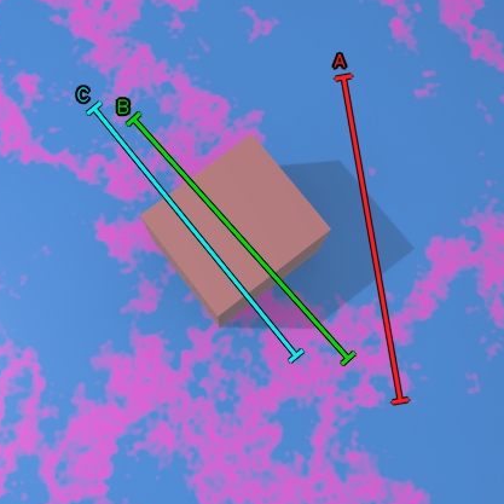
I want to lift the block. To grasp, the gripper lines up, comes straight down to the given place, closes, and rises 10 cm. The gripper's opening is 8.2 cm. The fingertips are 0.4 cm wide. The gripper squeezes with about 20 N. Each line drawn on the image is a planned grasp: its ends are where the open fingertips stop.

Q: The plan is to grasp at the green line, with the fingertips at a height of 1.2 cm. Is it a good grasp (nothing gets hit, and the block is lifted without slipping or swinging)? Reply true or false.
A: true
